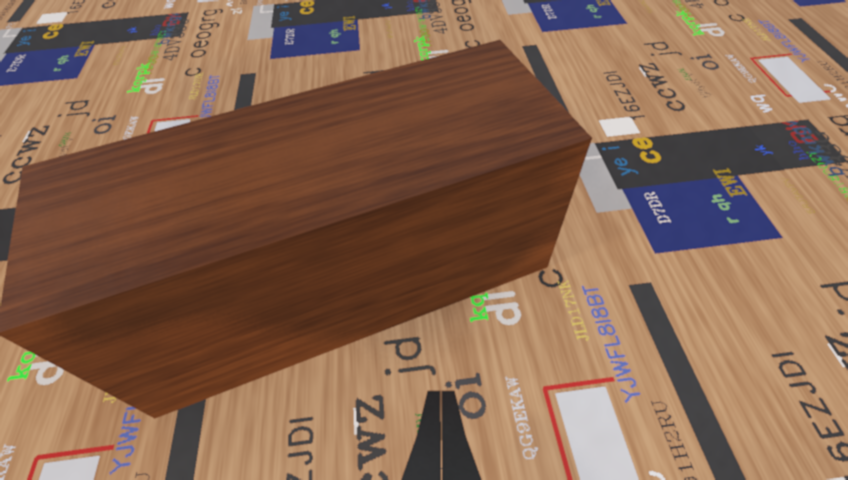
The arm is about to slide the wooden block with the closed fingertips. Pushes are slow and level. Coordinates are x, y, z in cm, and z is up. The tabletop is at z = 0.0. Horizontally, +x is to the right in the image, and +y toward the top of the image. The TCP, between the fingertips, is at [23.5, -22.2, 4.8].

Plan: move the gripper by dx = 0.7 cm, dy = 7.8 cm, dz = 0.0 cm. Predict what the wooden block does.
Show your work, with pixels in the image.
The push goes from [441, 415] to [456, 163].
In the image, it goes mostly up.
The center of mass is at [330, 225]. Projected to the push's height, it's at [320, 196].
The push's line passes right of the center of mass.
Pushing up, right of the center of mass, turns it counterclockwise.
Answer: It slides, and turns counterclockwise by about 20° (seen from above).

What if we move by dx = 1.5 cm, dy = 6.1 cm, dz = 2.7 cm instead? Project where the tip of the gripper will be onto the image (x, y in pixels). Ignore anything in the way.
[497, 134]

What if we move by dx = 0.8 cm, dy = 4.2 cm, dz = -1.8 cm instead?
[465, 288]

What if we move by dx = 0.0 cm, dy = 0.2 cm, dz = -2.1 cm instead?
[441, 430]

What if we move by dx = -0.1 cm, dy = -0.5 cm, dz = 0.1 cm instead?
[435, 441]

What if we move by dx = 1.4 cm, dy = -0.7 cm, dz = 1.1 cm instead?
[515, 439]

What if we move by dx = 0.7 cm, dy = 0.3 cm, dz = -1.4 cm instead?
[469, 416]

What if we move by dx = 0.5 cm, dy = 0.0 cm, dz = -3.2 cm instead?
[458, 447]
